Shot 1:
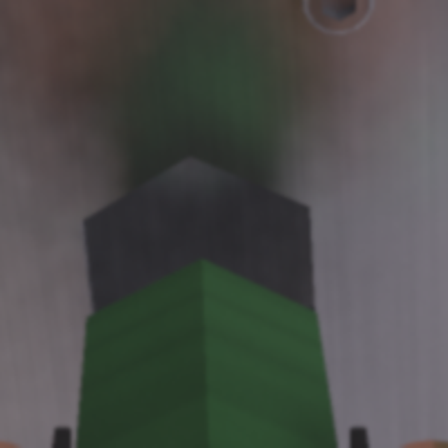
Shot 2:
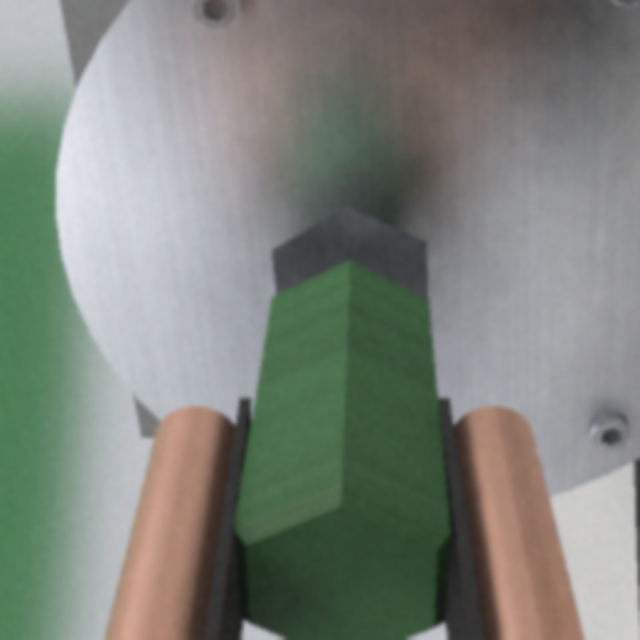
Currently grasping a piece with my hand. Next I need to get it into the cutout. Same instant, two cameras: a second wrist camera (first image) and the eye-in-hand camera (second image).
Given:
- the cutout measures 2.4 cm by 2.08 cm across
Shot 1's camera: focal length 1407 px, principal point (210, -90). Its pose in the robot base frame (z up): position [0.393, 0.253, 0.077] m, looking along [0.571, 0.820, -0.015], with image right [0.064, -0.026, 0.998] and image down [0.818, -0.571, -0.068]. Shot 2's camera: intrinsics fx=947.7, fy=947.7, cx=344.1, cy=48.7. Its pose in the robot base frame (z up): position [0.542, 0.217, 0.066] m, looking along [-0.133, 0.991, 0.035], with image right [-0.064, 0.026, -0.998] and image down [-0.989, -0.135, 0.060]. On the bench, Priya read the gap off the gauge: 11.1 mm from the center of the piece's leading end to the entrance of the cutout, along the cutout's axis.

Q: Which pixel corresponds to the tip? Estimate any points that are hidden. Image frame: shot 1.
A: (201, 359)
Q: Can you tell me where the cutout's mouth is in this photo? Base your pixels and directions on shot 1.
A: (199, 270)
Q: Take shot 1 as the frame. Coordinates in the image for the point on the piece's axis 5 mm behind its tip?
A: (203, 400)
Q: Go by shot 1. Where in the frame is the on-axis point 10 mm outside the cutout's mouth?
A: (200, 340)
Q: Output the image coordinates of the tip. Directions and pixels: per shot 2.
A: (350, 329)
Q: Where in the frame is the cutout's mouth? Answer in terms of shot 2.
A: (351, 283)
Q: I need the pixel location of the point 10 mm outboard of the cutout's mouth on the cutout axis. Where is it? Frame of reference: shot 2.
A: (351, 331)
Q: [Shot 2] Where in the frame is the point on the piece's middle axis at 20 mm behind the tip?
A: (346, 451)
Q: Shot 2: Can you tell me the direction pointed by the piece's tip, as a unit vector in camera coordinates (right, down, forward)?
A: [0.03, -0.36, 0.93]
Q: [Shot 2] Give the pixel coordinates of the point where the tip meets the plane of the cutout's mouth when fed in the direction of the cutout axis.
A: (350, 277)
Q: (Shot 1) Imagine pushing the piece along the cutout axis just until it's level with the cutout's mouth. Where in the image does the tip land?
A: (201, 279)
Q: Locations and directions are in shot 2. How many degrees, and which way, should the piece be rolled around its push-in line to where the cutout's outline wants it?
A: 3.9° counterclockwise.
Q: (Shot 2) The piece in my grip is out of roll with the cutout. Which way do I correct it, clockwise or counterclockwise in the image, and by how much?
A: Counterclockwise, by 3.9°.
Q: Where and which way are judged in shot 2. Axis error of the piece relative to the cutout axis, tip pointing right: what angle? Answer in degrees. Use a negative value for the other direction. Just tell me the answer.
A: 1.0
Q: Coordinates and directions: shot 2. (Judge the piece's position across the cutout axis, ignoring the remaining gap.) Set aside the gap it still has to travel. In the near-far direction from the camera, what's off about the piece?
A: It's too near the camera.
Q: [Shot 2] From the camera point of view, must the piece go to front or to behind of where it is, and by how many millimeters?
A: To behind, 1.1 mm
